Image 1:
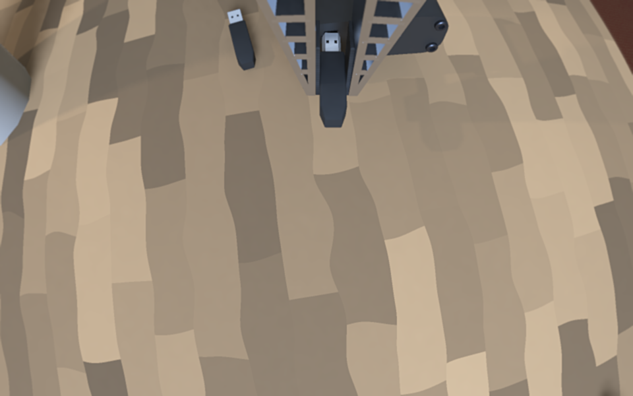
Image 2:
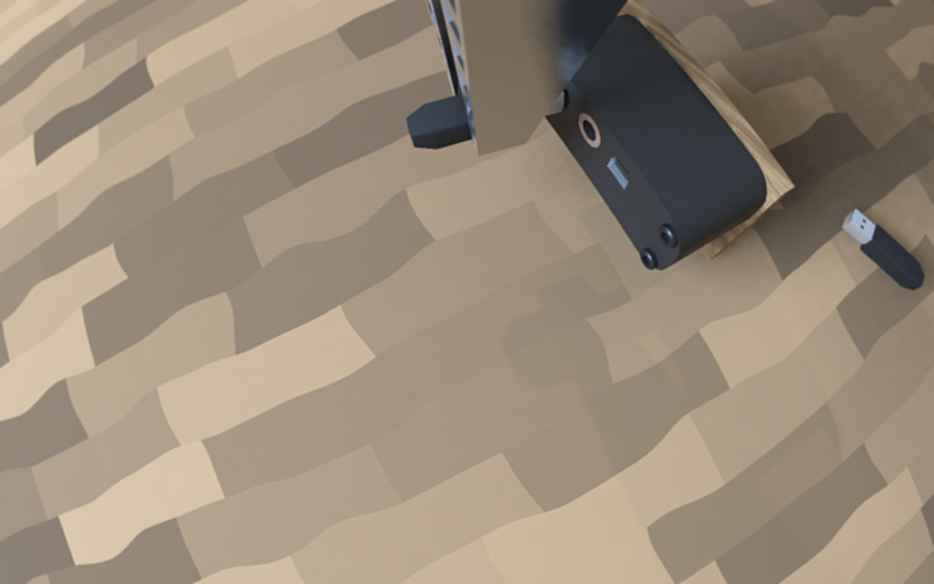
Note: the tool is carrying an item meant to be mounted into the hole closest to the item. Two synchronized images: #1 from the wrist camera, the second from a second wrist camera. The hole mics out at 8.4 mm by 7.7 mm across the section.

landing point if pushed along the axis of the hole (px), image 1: (330, 36)
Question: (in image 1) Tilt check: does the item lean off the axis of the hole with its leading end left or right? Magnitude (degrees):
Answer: right, 9°
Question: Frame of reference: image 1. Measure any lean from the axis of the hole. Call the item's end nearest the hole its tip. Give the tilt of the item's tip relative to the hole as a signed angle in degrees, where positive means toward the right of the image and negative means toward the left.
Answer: +9°
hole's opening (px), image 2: (560, 93)
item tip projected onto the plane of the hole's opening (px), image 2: (560, 93)
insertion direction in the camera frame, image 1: [-0.17, -0.95, 0.27]
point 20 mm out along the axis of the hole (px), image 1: (339, 71)
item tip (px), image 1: (331, 37)
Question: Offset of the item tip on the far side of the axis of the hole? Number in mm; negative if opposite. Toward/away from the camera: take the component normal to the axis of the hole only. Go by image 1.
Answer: 0.0
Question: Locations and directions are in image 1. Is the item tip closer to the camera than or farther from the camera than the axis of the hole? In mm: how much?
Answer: 0.0 mm
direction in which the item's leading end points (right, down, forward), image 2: [0.95, -0.30, 0.09]
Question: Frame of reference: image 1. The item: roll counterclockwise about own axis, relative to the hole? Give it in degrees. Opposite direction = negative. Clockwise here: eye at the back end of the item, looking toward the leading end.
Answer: 0
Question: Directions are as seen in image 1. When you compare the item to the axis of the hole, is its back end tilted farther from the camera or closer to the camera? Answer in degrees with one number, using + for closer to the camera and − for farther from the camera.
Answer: 3
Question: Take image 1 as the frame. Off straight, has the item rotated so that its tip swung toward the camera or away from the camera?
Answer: Away from the camera
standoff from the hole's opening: 0.8 mm
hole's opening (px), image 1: (330, 36)
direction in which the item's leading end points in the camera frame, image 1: [0.00, -0.96, 0.29]
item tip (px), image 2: (558, 94)
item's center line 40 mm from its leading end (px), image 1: (333, 112)
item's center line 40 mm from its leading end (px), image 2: (427, 127)
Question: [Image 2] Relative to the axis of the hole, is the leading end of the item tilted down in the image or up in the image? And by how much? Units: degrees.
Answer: down, 9°
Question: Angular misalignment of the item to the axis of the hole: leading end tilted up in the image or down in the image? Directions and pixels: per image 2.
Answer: down
